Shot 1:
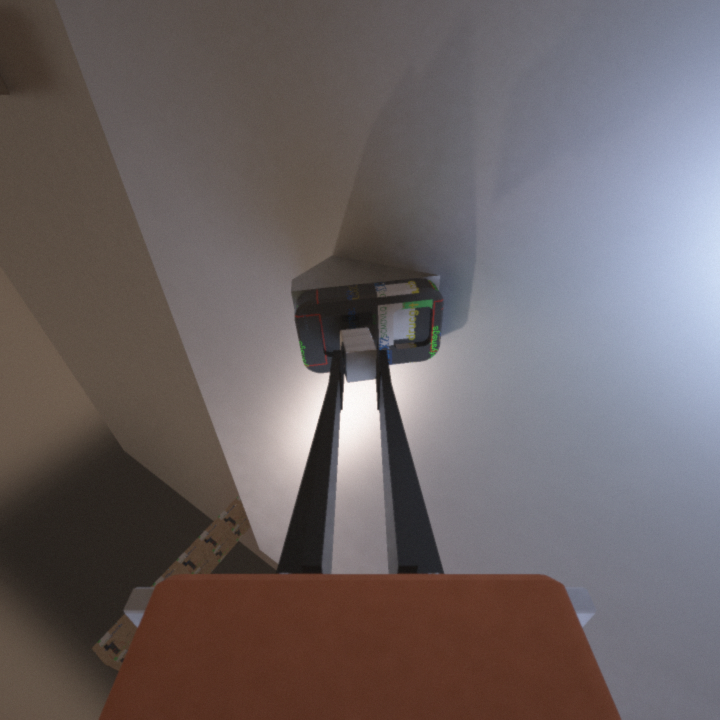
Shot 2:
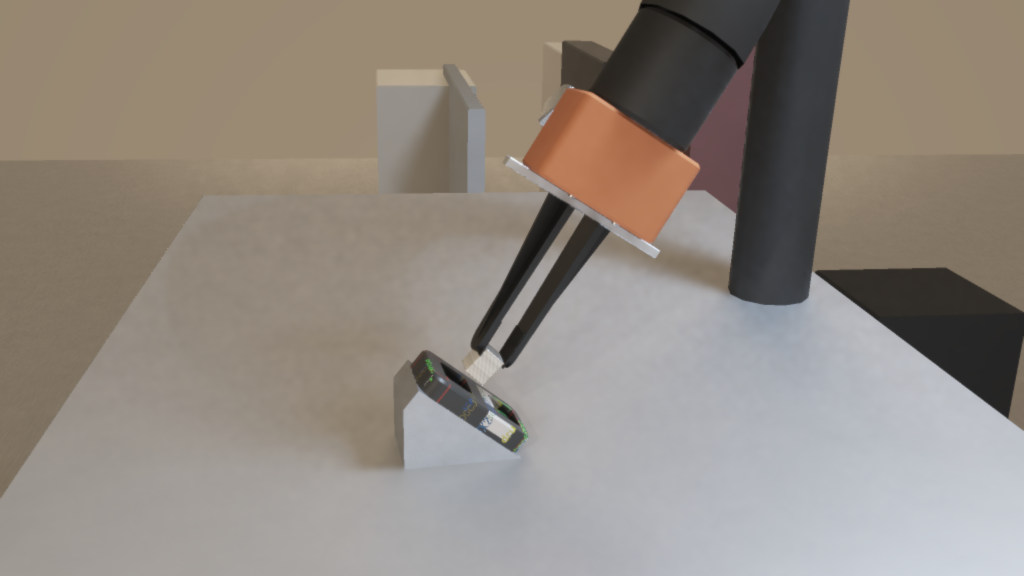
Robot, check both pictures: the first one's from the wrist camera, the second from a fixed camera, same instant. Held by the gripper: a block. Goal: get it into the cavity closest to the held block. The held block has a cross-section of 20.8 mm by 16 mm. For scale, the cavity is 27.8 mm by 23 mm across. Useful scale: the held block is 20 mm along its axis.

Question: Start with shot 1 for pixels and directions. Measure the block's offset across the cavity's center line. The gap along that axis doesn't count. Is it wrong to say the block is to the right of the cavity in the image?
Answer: No
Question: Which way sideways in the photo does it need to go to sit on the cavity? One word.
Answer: left
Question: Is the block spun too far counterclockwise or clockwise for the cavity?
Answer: Clockwise
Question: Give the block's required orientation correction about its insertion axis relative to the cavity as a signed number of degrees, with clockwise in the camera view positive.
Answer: -4°
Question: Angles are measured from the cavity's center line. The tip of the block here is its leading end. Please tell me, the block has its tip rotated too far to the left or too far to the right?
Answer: Too far to the left.
